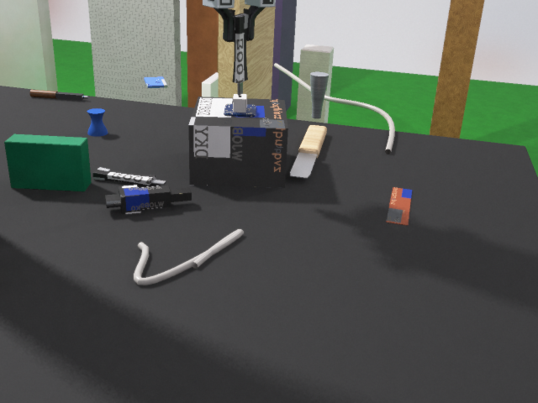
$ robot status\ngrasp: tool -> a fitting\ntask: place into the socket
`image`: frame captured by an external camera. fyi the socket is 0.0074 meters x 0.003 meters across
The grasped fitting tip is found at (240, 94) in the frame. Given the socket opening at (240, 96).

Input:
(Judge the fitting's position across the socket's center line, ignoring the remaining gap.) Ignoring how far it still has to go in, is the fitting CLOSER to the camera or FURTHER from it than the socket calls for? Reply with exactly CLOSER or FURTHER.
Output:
CLOSER
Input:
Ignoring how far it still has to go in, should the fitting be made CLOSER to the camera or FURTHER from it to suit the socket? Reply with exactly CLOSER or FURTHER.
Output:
FURTHER
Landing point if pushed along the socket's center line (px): (239, 108)
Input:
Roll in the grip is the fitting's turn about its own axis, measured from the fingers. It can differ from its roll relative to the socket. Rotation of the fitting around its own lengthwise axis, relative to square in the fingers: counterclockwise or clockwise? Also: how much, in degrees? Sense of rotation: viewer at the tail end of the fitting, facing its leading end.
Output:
Hard to tell from this view: probably between 1° counterclockwise and 64° counterclockwise. I'd look again from closer, or from another side.
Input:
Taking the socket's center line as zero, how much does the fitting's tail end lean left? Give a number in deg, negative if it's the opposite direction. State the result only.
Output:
+1
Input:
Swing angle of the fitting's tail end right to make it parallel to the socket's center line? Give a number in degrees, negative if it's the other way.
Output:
+1
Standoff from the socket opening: 13.8 mm
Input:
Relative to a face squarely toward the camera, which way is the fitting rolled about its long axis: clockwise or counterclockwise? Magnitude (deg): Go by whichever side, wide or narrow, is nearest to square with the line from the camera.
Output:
Can't tell exactly from this view: probably between 58° clockwise and 5° counterclockwise. I'd look again from closer, or from another side.
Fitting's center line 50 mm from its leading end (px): (240, 40)
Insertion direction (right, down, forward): [-0.04, 0.91, 0.42]
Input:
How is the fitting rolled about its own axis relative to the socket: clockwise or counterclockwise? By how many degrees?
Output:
Can't tell exactly from this view: somewhere between 85° clockwise and 21° clockwise. I'd look again from closer, or from another side.
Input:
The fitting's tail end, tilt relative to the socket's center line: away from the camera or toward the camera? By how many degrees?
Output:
Toward, 4°
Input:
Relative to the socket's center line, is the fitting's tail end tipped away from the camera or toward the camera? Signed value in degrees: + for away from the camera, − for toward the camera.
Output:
-4
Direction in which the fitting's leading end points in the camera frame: [-0.03, 0.88, 0.48]
